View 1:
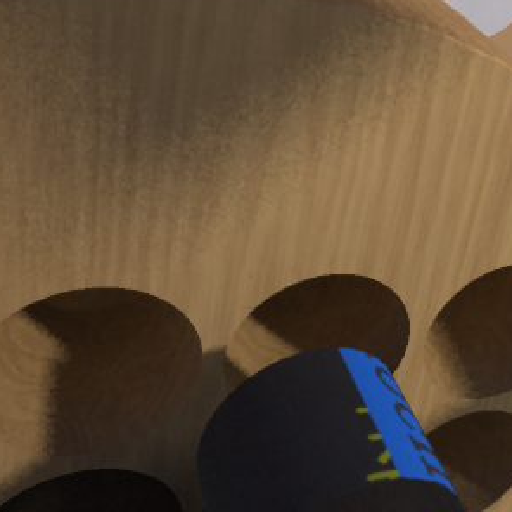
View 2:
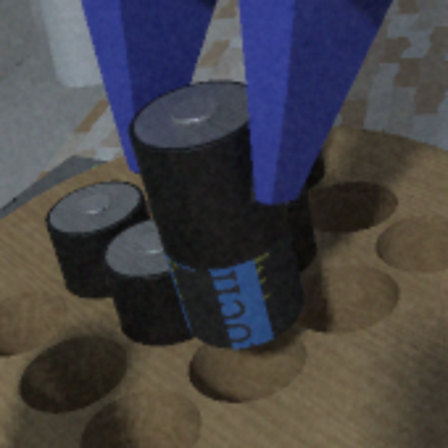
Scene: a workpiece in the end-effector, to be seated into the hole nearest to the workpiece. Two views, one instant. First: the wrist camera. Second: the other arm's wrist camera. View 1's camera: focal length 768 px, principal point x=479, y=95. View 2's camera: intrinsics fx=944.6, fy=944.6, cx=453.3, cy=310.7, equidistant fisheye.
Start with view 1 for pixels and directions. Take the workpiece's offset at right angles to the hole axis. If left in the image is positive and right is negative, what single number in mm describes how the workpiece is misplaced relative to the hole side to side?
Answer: +6.4 mm

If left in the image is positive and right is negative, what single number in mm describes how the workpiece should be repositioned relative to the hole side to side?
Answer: -6.4 mm

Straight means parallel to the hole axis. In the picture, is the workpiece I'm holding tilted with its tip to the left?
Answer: Yes

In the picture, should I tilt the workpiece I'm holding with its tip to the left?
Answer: No

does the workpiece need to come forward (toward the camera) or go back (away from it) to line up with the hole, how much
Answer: forward, 1.5 mm
